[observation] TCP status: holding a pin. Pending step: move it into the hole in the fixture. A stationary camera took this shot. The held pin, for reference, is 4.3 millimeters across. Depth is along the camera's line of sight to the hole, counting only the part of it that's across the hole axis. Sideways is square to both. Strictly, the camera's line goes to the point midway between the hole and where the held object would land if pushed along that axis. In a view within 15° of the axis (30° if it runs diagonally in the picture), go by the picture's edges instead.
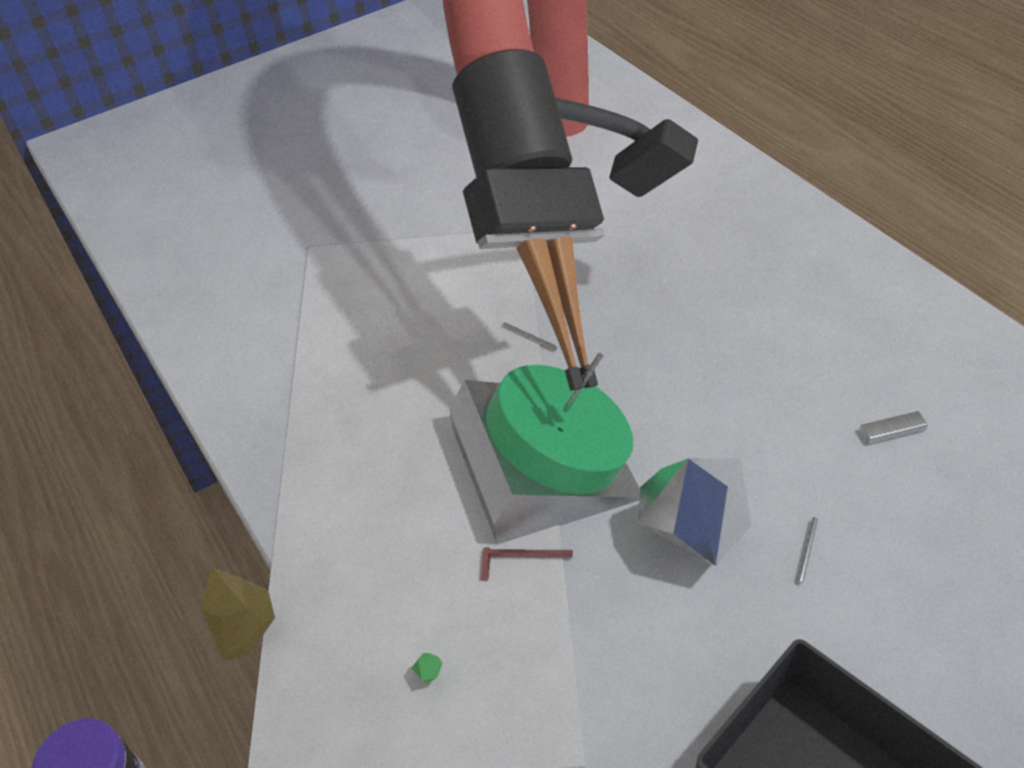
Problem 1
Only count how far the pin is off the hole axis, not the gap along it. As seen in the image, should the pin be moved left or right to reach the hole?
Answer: Right
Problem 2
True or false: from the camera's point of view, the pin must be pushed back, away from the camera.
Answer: True
